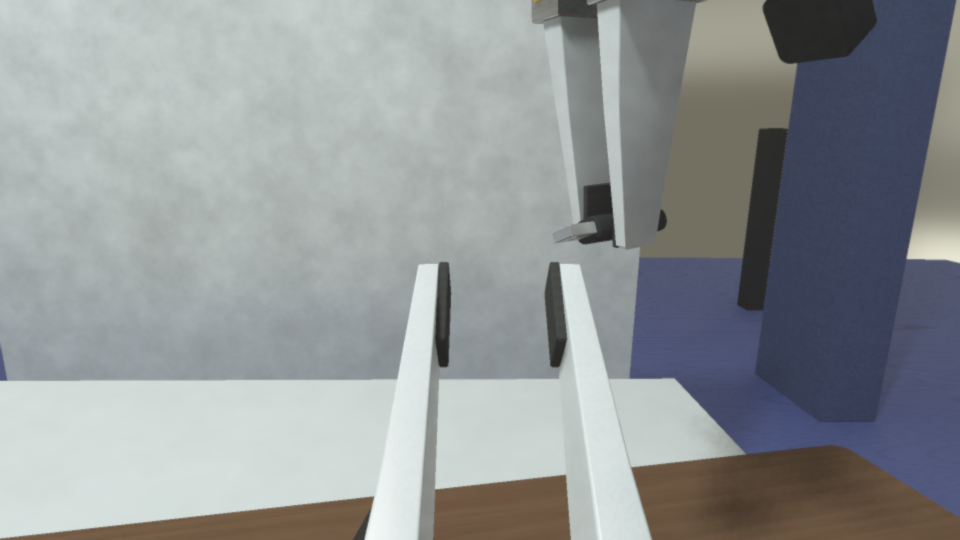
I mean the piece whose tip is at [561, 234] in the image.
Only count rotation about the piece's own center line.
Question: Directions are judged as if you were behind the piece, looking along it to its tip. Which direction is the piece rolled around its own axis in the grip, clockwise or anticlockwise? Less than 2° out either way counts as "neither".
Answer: clockwise

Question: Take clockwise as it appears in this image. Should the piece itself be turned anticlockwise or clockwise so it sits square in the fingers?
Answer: clockwise

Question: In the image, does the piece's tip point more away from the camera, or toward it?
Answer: toward
